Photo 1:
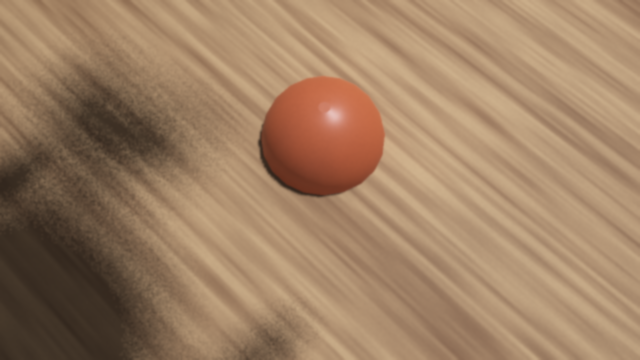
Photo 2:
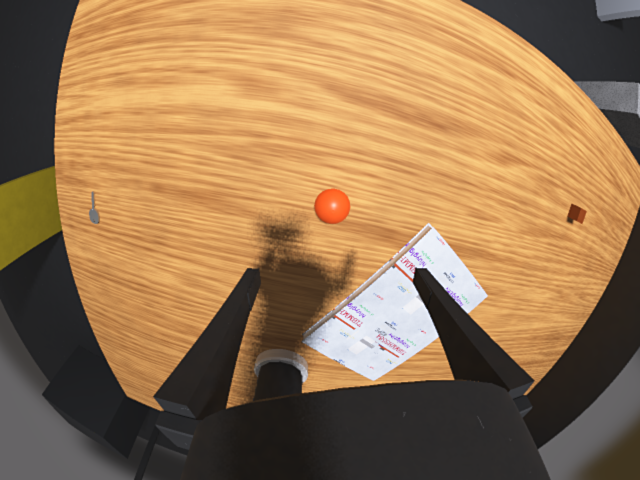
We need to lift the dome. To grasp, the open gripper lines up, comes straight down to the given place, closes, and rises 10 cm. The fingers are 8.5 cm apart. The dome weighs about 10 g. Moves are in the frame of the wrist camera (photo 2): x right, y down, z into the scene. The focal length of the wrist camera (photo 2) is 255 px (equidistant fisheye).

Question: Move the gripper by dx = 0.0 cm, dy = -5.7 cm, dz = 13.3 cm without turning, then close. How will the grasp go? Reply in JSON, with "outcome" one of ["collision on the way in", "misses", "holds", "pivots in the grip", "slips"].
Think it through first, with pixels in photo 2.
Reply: Open fingertips: (289, 203) and (369, 204)
Their height above the table: 1.3 cm
Way in: clear.
The fingers overlap it by 0.7 cm from their tips.
They meet a corner or a slope.
That's too steep for friction to hold.
Answer: {"outcome": "slips"}
